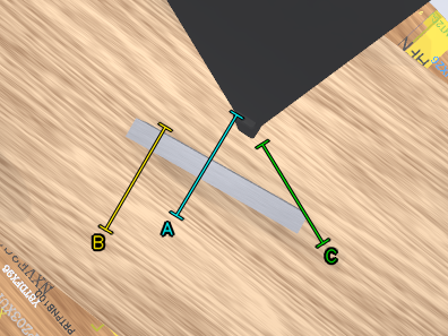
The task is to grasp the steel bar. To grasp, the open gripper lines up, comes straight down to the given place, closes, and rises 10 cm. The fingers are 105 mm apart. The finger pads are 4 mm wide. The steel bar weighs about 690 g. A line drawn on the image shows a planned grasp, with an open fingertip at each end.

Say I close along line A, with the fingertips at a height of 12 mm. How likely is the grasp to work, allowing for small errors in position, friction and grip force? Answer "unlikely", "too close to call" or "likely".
likely
